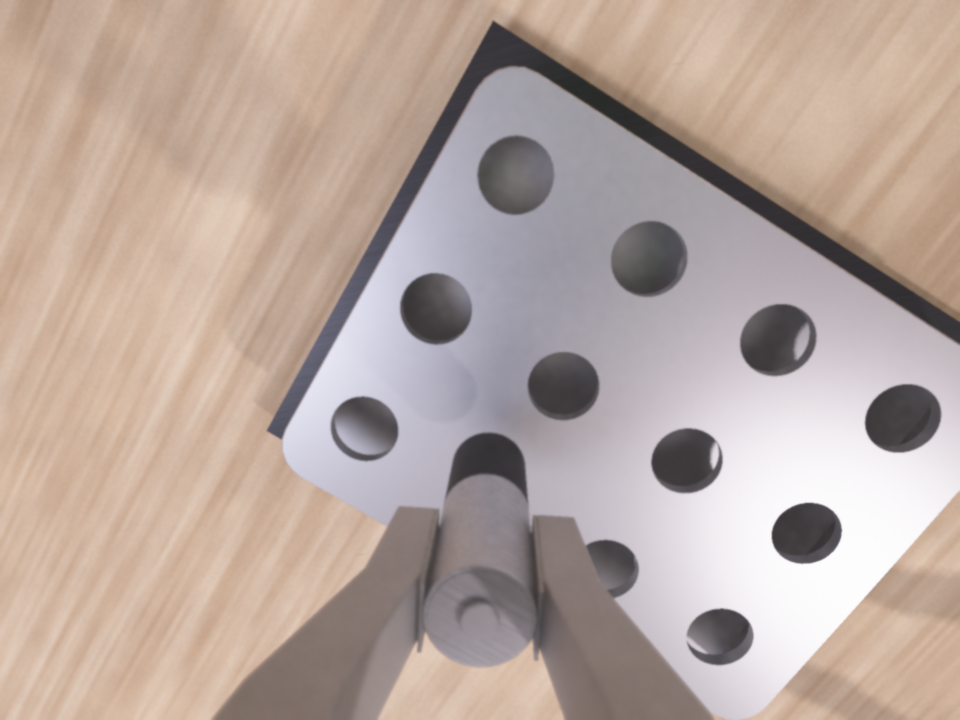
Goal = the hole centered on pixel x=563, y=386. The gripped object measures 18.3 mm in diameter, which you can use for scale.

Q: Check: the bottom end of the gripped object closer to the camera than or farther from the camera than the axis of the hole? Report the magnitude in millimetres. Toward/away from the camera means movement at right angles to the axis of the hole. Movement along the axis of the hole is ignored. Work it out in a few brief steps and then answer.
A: Tip at (488, 466), hole at (563, 386)
Gap along the axis ≈ 19.7 mm
Pushed straight in, it lands at (492, 438)
Its miss has a component of 52.3 px farther from the camera
Scale that way ≈ 3.48 px/mm
Offset = 52.3 / 3.48 = 15.0 mm
Answer: farther, 15.0 mm

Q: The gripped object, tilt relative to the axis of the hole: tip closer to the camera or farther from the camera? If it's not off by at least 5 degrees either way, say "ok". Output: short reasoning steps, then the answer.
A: If it were straight, the gripped object would be seen about 24° from end-on
It's seen about 21° from end-on
Its rear end leans 24 - 21 = 3° closer to the camera, so its tip points farther from the camera
Answer: ok

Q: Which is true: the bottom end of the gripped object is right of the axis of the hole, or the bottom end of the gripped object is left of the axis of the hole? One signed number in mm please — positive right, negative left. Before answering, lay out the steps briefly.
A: Tip at (488, 466), hole at (563, 386)
Gap along the axis ≈ 19.7 mm
Pushed straight in, it lands at (492, 438)
Its miss has a component of 70.4 px left
Scale that way ≈ 3.68 px/mm
Offset = 70.4 / 3.68 = 19.1 mm
Answer: -19.1

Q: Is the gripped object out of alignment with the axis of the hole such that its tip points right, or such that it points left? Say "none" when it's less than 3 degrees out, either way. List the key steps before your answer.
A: Tip at (488, 466)
50 mm back along its center line: (482, 569)
If it were straight, that would be at (473, 578)
The difference has a component of 9.5 px right
At about 5.56 px/mm, that's 9.5 / 5.56 = 1.7 mm
Its rear end leans asin(1.7 / 50) = 2° that way, so its tip points left
Answer: none

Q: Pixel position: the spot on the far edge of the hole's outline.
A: (562, 420)

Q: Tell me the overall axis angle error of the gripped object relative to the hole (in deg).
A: 3 degrees
